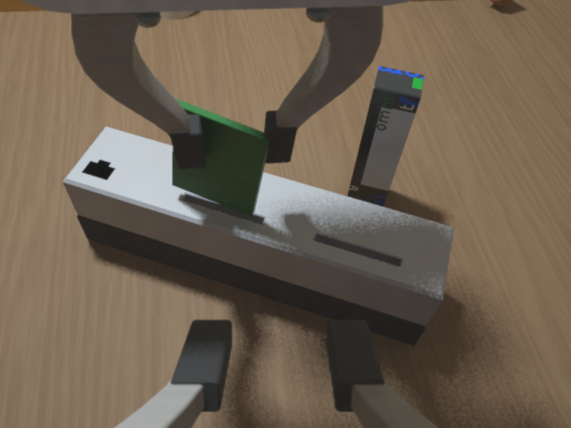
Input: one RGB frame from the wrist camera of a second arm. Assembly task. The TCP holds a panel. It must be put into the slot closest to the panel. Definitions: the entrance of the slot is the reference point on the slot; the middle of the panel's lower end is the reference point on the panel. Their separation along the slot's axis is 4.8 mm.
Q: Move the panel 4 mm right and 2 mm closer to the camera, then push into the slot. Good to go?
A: No. Tilt the panel's tail end 7 degrees left, pivoting on its leading end. Then make that move, and push it straight in.
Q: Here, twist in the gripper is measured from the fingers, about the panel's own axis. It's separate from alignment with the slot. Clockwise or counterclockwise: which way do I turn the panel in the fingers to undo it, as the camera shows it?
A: counterclockwise
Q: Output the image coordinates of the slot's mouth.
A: (223, 208)
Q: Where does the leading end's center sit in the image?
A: (213, 198)
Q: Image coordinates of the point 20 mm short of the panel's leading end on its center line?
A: (217, 165)
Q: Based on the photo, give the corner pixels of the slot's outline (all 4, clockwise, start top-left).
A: (185, 193), (264, 217), (261, 224), (181, 199)
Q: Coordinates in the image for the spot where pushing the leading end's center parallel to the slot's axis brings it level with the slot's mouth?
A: (214, 205)
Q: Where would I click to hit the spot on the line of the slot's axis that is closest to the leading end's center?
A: (222, 201)
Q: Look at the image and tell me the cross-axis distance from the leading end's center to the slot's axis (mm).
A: 4
